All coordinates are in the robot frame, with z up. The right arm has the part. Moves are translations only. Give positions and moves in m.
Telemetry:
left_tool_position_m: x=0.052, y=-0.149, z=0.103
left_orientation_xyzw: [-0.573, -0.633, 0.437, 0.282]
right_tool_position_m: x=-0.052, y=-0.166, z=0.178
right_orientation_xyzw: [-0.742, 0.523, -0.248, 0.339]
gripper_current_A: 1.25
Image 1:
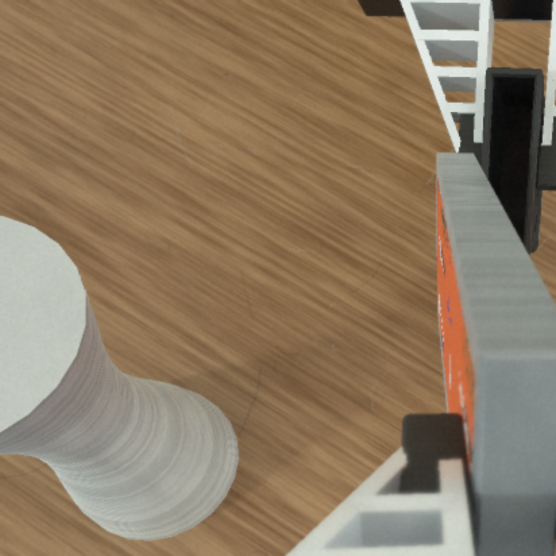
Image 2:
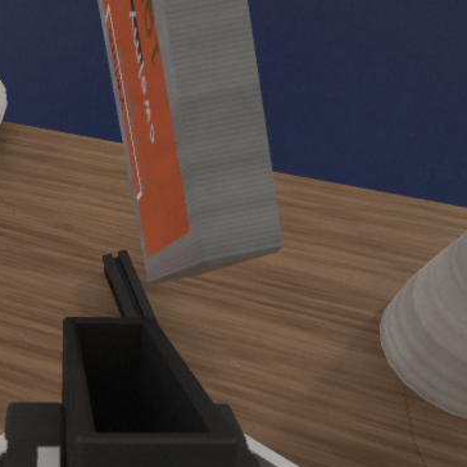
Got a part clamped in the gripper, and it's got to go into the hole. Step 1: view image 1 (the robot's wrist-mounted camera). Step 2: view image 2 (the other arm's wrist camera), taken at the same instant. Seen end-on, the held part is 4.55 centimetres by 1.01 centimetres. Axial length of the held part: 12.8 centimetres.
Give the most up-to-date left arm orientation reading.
[-0.573, -0.633, 0.437, 0.282]
